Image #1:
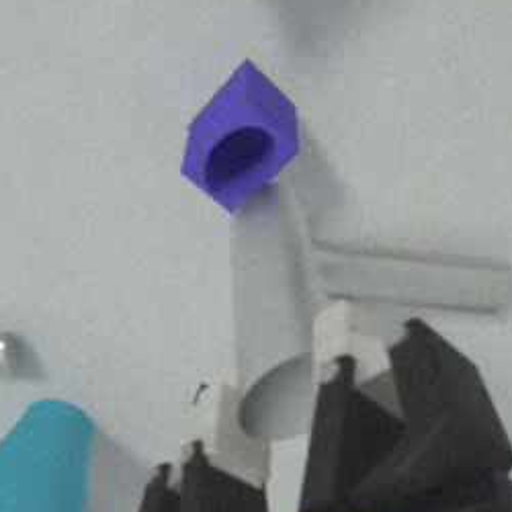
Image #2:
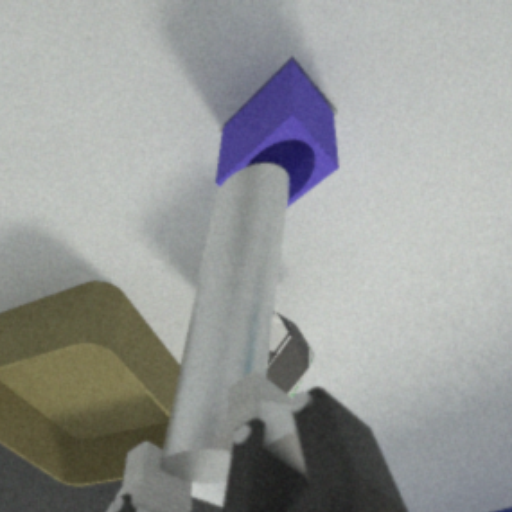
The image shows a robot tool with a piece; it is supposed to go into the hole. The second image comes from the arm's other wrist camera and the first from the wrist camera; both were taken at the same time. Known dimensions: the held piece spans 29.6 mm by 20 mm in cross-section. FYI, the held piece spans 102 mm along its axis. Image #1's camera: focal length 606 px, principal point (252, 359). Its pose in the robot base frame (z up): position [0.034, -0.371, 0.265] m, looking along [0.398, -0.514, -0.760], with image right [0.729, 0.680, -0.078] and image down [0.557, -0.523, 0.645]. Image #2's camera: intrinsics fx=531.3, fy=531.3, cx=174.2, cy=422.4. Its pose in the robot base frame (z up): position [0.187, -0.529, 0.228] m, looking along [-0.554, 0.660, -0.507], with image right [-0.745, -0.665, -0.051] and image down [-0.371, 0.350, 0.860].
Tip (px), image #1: (263, 217)
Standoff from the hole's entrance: 25.9 mm

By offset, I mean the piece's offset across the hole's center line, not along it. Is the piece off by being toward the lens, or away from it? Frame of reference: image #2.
Toward the lens, 8.8 mm.

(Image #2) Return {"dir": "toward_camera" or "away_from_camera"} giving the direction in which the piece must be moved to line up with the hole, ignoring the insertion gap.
{"dir": "away_from_camera"}
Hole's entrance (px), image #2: (275, 176)

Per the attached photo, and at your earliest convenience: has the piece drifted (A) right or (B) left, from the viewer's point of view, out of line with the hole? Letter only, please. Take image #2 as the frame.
B

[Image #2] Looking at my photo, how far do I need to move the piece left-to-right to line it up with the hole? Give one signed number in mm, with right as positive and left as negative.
+8.6 mm
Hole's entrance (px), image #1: (239, 162)
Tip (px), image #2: (250, 195)
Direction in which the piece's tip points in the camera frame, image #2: [0.18, -0.88, 0.43]

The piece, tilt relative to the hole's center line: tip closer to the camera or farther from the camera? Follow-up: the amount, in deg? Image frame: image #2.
Closer, 7°

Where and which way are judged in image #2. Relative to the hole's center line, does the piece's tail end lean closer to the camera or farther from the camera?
Farther
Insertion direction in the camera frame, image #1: [0.01, -0.69, 0.72]
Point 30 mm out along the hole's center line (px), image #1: (236, 202)
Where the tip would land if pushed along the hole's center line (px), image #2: (253, 154)

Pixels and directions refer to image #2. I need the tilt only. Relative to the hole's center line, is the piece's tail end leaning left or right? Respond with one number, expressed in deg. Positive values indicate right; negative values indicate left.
-4
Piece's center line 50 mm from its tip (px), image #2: (231, 310)

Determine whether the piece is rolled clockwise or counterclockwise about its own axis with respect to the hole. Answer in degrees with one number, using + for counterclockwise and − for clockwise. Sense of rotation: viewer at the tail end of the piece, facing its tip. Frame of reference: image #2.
0
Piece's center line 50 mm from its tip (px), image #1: (274, 285)
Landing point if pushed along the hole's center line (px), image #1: (263, 182)
